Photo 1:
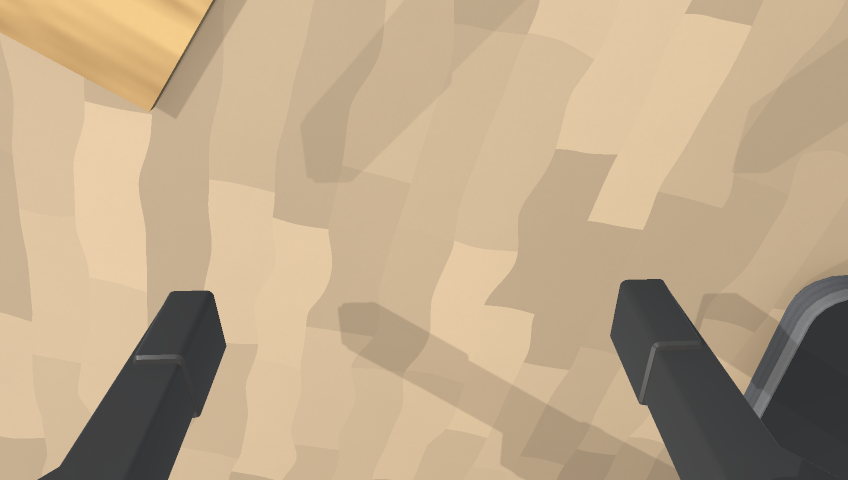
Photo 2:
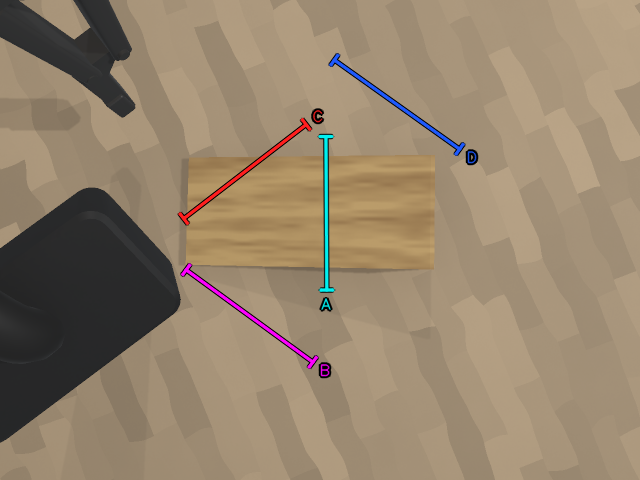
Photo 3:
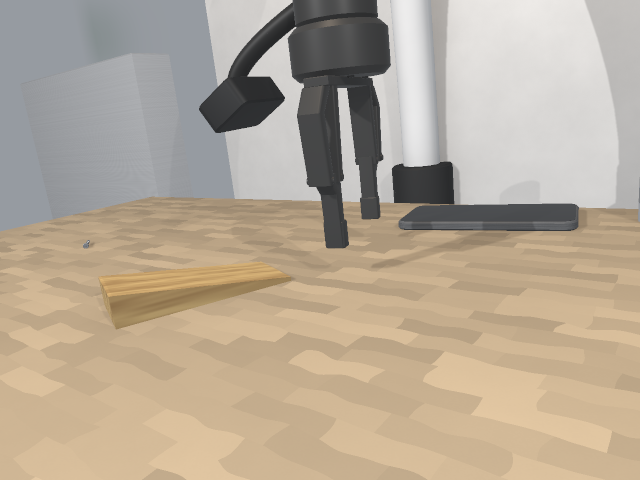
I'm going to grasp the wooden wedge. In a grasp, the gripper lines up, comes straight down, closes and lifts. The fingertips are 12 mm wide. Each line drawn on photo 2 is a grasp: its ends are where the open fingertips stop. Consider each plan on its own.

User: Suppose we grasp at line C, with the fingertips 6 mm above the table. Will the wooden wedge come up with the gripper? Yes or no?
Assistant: No

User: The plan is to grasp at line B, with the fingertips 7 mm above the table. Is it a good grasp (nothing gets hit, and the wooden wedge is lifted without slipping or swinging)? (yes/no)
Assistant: no

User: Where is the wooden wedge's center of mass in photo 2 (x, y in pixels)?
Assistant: [337, 212]
